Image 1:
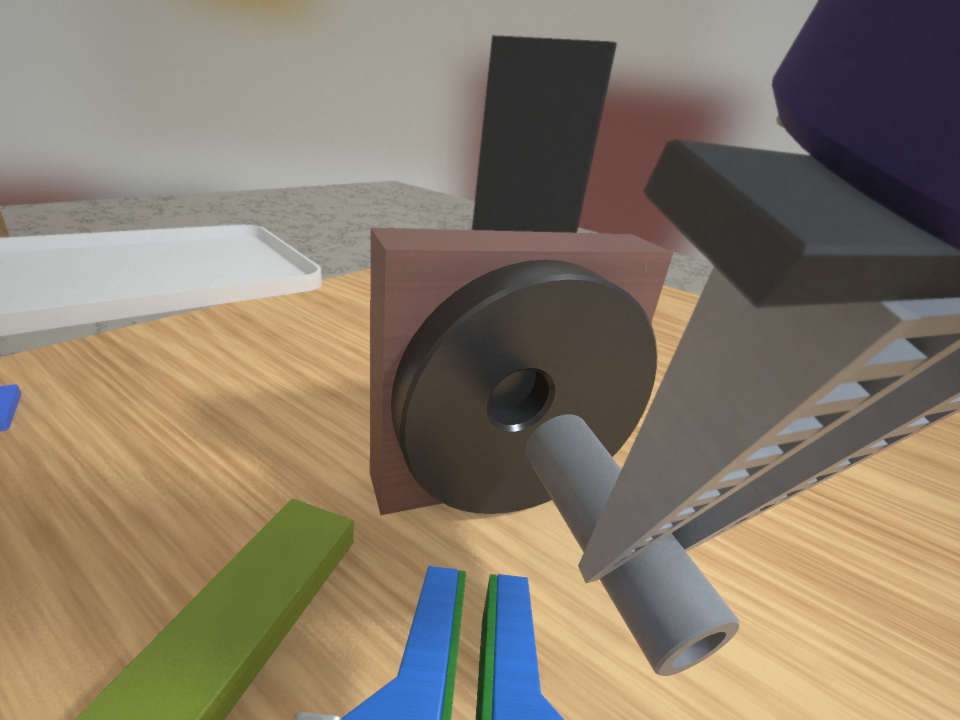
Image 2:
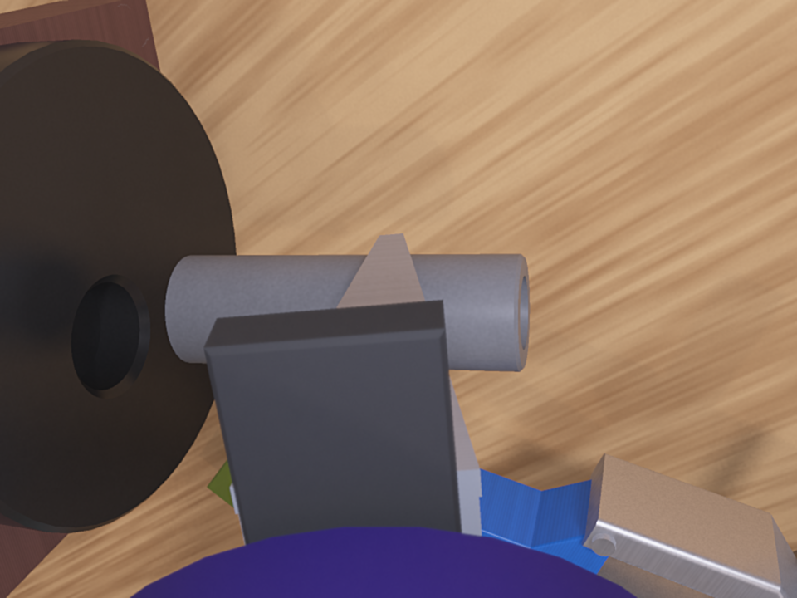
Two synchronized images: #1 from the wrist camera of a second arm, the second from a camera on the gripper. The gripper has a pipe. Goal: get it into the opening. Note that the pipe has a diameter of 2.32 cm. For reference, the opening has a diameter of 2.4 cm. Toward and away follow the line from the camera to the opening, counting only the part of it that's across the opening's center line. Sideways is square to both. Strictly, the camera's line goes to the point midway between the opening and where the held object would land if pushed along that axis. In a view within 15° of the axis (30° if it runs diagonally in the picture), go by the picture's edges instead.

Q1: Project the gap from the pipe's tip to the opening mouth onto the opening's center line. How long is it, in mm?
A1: 18.2 mm

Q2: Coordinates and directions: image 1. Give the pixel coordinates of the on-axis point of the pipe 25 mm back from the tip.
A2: (594, 496)

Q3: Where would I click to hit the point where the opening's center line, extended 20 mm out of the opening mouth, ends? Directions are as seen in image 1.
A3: (547, 433)

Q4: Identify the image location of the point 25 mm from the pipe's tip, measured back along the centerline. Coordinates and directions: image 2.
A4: (300, 310)

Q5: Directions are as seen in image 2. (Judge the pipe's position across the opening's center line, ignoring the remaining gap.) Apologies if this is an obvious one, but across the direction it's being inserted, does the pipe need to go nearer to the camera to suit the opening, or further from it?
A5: nearer

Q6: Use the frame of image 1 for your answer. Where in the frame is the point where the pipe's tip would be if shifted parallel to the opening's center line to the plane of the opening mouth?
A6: (532, 410)

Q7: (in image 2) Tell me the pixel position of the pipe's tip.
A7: (192, 309)

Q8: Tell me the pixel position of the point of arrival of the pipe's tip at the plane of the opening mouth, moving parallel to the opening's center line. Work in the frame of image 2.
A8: (121, 304)

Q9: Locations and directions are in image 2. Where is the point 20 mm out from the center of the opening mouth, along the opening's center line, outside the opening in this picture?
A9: (191, 342)

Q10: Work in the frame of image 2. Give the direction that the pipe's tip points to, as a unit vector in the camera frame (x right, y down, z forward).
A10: [-0.97, -0.01, 0.25]

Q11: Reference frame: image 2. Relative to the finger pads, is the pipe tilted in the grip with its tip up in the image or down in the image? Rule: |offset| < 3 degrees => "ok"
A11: ok

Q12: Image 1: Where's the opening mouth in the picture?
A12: (521, 400)

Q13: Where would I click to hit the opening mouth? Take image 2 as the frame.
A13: (113, 336)

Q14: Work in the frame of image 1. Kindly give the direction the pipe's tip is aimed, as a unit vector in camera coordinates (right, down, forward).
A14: [-0.35, -0.57, 0.74]

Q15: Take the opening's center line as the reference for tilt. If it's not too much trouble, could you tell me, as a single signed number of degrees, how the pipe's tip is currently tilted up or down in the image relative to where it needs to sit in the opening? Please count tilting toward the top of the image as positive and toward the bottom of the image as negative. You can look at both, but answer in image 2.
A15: -3°

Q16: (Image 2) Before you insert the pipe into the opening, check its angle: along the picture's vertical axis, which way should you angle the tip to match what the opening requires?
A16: Up

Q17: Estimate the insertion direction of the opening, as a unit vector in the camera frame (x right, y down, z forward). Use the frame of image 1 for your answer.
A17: [-0.36, -0.49, 0.79]

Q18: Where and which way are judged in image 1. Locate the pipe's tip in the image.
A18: (556, 440)

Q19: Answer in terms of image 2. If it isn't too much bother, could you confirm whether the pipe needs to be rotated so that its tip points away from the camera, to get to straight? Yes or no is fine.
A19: Yes

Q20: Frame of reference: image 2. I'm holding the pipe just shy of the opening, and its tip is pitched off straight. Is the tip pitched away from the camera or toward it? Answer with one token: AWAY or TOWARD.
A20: TOWARD
